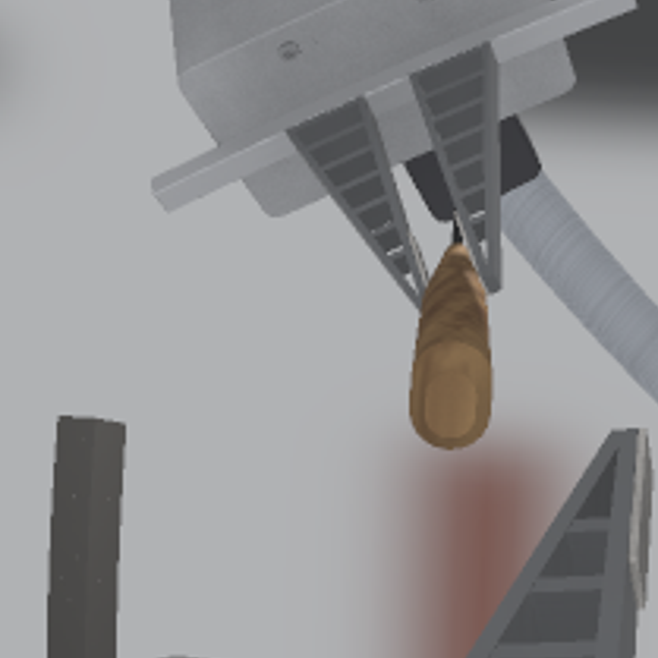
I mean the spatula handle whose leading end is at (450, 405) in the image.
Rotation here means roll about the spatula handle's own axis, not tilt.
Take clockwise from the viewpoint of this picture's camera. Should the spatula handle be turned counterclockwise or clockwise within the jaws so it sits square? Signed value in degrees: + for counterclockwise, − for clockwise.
+28
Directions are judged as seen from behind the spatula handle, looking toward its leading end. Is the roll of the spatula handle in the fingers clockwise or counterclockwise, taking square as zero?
Counterclockwise
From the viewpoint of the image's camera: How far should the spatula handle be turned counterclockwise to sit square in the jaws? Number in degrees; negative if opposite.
+28
